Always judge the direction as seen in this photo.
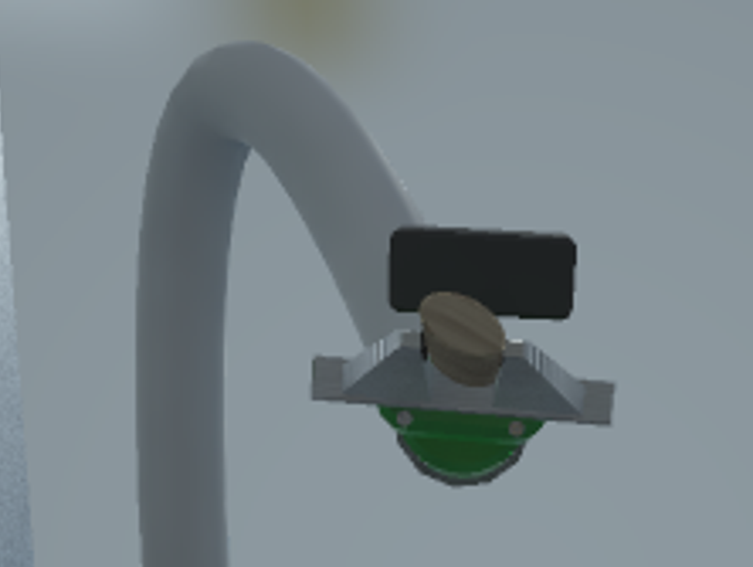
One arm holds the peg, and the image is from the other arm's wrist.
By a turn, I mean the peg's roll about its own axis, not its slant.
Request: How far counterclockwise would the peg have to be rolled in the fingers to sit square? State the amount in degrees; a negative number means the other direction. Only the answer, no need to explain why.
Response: 23.0
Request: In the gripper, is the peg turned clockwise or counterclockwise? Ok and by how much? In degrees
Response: clockwise, 23.0°
